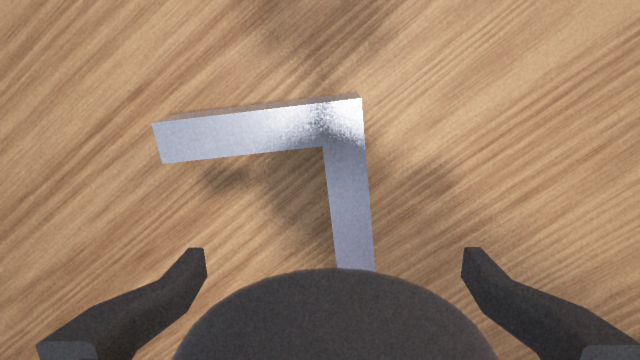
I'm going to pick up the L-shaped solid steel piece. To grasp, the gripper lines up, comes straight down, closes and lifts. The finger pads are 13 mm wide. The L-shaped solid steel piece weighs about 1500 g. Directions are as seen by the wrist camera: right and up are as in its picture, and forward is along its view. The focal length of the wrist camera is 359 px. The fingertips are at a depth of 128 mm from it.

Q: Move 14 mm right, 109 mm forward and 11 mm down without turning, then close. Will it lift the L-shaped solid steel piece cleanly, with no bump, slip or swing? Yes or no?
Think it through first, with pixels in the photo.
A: Open fingertips: (278, 242) and (417, 241)
Their height above the table: 13 mm
Way in: clear.
The fingers overlap it by 20 mm from their tips.
Width at the pads: 23 mm
Once gripped, the pads press on it head-on.
Weight: about 1500 g
Center of mass: (314, 190), 45 mm horizontally from the middle of where it's gripped
That's more twist than the pads can resist.
Answer: No
